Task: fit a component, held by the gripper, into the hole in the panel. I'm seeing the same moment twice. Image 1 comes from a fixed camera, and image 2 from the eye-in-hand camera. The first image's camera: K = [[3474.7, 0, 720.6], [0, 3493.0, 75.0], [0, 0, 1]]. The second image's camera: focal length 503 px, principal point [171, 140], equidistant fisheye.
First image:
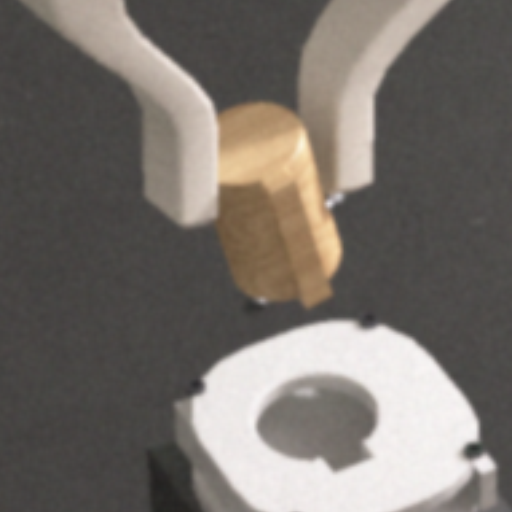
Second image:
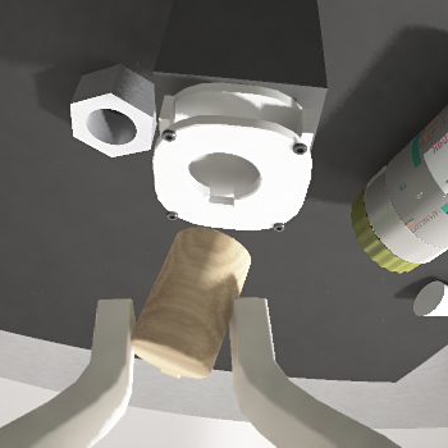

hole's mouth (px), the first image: [315, 415]
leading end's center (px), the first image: [286, 260]
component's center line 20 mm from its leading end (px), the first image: [261, 183]
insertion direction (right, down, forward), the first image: [-0.05, 0.78, 0.62]
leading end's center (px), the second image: [213, 250]
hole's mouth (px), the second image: [222, 178]
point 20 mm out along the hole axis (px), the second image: [215, 235]
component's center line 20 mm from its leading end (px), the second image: [184, 320]
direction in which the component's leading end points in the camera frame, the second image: [0.37, -0.70, 0.62]
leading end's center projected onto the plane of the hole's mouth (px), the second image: [224, 157]
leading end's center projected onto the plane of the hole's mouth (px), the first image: [290, 384]
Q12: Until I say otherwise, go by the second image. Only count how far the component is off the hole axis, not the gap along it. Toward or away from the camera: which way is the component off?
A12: Toward the camera
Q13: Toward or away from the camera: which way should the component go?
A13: Away from the camera
